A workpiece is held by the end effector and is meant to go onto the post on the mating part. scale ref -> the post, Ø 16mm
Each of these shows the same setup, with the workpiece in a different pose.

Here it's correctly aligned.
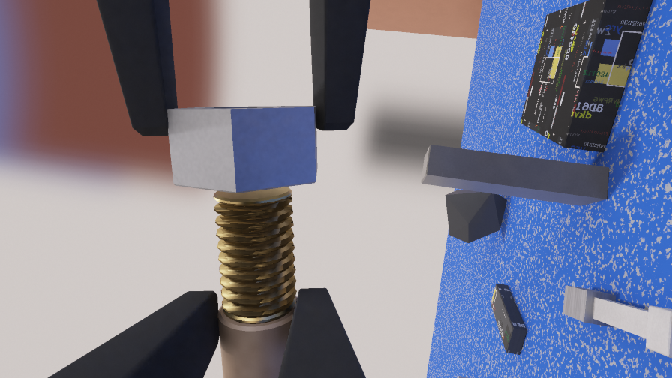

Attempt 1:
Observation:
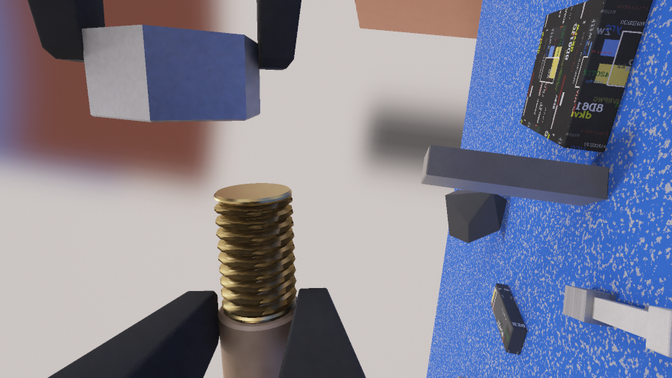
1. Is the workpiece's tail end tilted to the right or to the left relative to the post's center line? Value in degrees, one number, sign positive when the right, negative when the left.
2

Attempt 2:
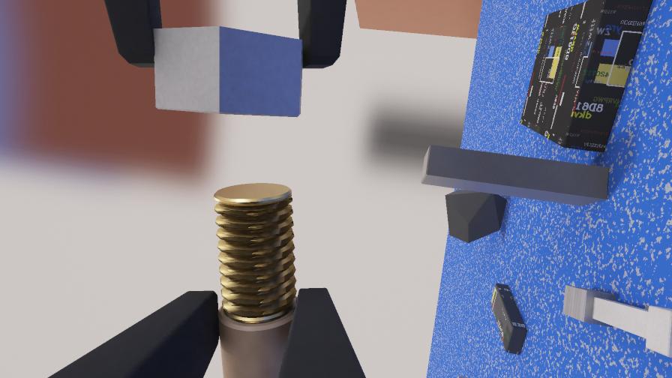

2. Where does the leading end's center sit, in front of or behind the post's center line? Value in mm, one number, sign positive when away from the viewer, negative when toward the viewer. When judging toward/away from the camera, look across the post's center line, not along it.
4

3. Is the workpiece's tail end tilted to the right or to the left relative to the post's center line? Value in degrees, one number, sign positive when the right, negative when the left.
4

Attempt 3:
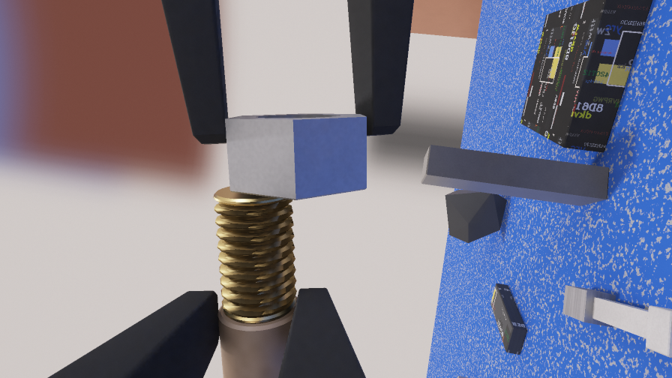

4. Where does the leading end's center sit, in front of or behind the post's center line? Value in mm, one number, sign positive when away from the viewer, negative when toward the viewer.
1

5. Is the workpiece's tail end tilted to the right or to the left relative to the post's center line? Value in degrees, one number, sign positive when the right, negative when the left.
0

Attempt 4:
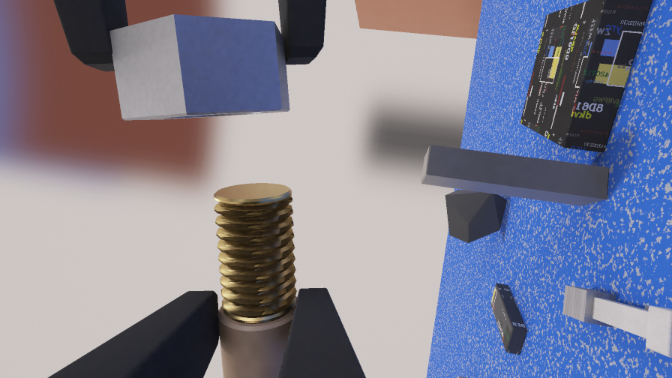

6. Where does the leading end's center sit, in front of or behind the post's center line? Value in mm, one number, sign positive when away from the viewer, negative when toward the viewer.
-4

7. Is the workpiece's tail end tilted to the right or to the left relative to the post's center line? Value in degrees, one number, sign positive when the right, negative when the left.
-2

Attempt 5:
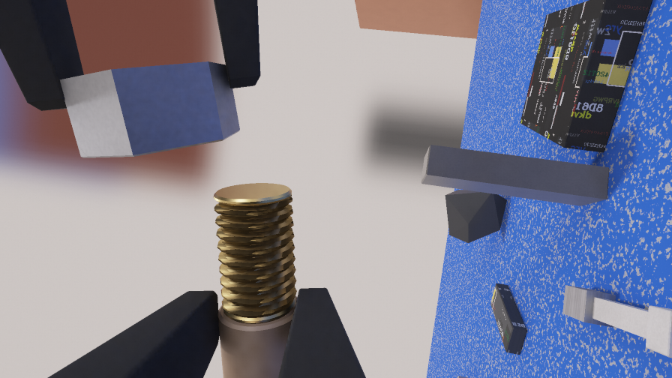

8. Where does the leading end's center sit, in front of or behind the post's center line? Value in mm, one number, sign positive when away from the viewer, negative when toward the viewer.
5

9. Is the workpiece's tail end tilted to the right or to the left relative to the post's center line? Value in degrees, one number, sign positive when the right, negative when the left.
-6

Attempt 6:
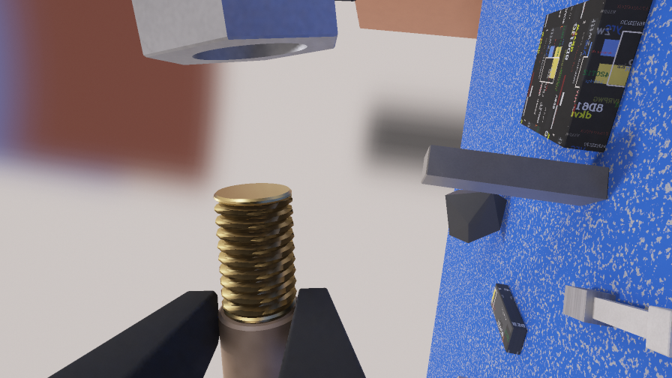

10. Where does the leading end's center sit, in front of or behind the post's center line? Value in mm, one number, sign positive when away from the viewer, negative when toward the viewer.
-16

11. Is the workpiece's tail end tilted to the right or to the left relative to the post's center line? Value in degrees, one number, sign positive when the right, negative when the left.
-5
